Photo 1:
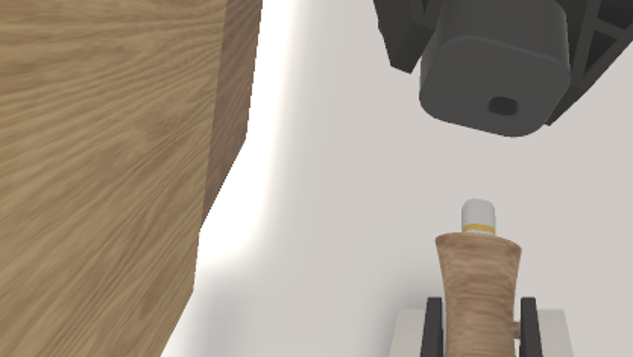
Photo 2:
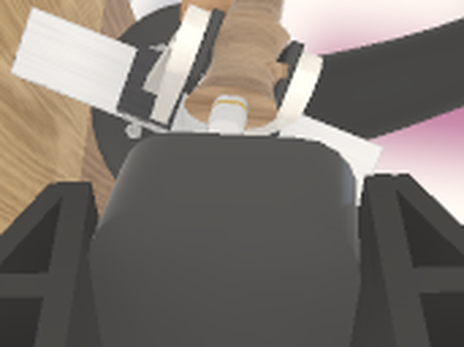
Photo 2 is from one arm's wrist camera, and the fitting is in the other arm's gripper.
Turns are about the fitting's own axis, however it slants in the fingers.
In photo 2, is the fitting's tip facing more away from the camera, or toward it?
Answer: Toward

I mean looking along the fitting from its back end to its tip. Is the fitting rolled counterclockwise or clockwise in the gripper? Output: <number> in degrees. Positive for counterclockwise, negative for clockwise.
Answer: -18
